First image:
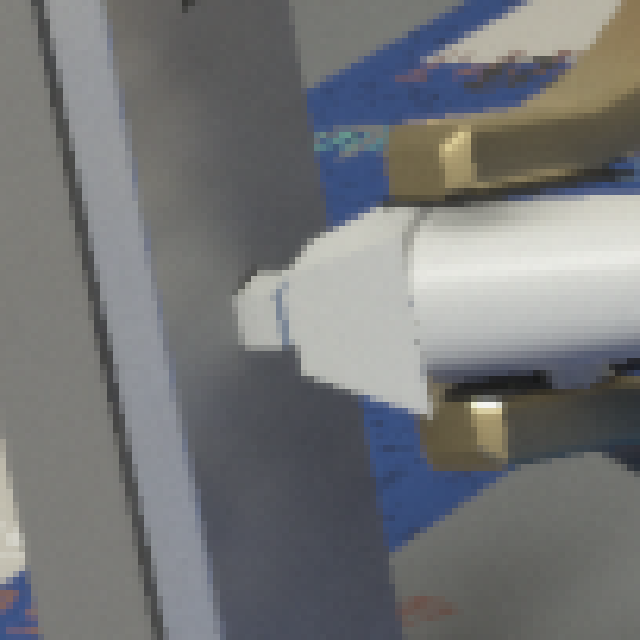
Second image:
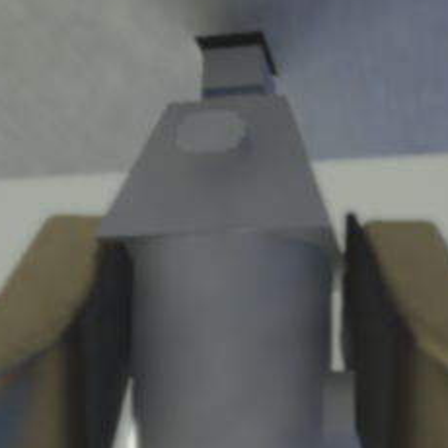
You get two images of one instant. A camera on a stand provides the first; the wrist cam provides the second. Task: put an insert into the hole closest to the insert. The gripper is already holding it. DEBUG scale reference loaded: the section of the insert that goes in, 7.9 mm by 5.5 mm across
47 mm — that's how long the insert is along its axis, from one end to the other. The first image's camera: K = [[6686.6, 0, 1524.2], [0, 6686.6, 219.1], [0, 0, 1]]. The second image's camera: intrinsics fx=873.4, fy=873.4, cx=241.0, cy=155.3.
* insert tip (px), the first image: (248, 312)
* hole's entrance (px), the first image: (251, 307)
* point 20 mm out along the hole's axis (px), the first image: (444, 288)
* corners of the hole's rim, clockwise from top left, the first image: (256, 266), (267, 323), (246, 348), (235, 291)
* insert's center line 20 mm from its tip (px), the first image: (442, 293)
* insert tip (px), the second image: (240, 66)
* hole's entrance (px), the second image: (237, 56)
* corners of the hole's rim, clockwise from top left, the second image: (195, 37), (261, 31), (276, 74), (216, 79)
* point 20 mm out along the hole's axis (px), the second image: (233, 262)
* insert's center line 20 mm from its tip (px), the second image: (237, 269)
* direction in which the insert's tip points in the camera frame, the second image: [0.01, -0.93, 0.38]
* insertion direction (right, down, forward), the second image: [0.01, -0.93, 0.38]
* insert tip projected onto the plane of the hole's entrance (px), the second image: (240, 65)
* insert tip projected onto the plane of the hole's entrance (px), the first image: (247, 312)
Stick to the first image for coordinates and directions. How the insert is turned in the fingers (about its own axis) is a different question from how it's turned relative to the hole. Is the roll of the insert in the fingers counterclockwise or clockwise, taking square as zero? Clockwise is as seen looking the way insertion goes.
counterclockwise
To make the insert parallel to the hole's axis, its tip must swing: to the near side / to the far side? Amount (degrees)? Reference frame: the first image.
0 degrees
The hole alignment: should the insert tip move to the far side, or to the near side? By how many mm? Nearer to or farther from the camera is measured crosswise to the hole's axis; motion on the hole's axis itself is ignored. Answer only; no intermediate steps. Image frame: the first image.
far side, 1.6 mm
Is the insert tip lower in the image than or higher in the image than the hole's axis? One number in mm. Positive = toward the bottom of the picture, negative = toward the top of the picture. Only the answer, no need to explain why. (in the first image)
+0.4
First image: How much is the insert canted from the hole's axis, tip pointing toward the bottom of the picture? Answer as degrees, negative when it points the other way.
0
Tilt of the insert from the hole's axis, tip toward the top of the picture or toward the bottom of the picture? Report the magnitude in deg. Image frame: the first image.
0 degrees
